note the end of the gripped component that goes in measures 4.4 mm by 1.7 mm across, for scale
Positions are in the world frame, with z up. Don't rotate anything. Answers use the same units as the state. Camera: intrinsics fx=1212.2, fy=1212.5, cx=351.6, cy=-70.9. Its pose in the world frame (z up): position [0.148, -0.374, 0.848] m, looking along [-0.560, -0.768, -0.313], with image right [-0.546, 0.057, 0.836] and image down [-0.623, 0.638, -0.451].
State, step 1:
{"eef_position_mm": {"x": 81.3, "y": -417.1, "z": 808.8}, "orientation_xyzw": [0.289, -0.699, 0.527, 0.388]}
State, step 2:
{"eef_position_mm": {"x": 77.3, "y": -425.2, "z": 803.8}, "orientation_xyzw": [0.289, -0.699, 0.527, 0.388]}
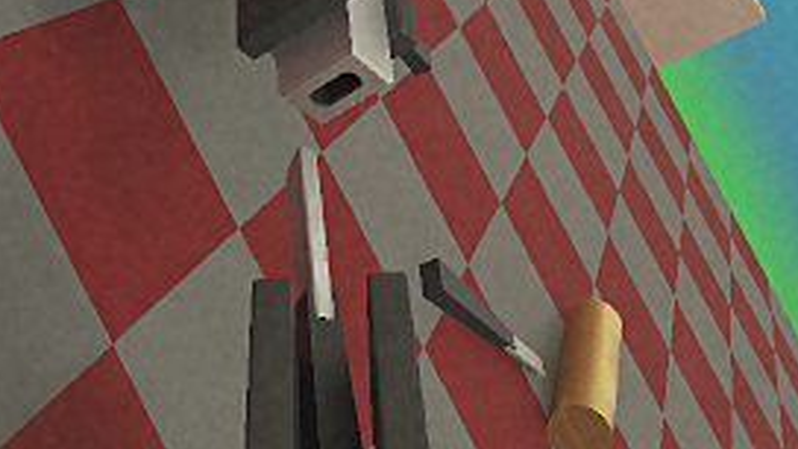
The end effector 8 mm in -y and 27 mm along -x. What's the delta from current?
{"x": -27.0, "y": -8.0, "z": 0.0}
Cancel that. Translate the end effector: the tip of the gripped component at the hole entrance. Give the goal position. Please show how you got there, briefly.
Now at {"x": 77.3, "y": -425.2, "z": 803.8}
Move by {"x": -3.8, "y": -10.1, "z": 1.9}
x: 77.3 - 3.8 = 73.5
y: -425.2 - 10.1 = -435.3
z: 803.8 + 1.9 = 805.7
=> {"x": 73.5, "y": -435.3, "z": 805.7}
